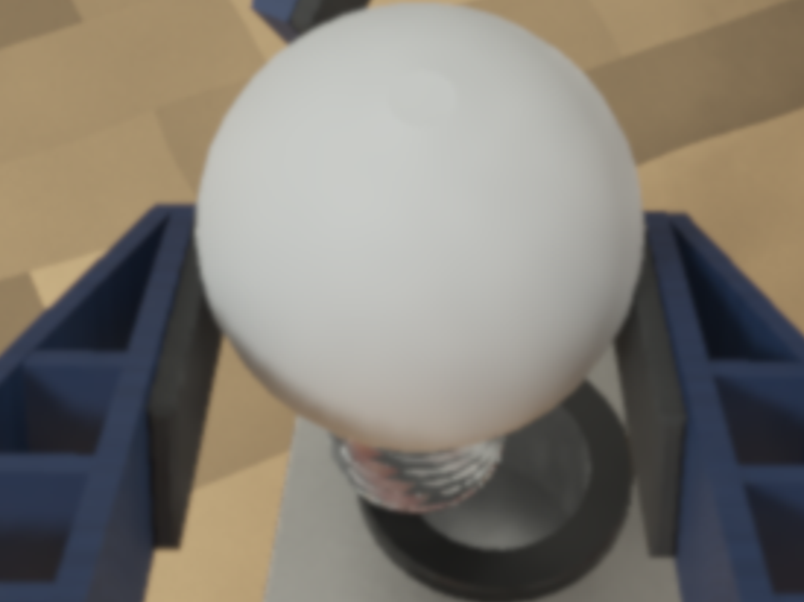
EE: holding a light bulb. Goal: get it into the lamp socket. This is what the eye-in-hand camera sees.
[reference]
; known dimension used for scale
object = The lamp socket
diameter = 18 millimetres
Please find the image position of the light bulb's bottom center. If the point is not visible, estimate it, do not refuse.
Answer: (416,433)
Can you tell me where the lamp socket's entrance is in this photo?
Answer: (494,461)
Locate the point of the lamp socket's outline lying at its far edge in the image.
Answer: (497,379)
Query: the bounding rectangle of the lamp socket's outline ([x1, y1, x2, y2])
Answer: [399, 379, 589, 548]
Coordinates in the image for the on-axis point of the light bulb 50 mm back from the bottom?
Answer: (421,138)
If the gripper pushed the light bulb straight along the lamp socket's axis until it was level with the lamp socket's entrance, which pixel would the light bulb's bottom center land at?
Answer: (416,445)
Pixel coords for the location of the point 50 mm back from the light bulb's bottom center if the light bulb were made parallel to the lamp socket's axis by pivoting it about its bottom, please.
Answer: (423,87)
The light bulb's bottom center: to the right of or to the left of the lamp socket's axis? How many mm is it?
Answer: left, 7.5 mm
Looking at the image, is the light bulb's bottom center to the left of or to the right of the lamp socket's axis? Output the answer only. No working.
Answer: left
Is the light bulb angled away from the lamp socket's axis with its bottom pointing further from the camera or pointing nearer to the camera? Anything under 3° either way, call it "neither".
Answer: further
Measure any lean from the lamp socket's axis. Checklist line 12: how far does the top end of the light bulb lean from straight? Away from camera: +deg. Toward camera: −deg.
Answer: -5°
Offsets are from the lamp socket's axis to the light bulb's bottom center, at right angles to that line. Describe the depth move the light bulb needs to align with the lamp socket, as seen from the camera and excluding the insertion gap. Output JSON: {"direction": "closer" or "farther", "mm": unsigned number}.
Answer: {"direction": "closer", "mm": 1.3}
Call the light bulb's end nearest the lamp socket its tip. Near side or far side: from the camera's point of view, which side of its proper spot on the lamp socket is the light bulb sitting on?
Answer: Far side
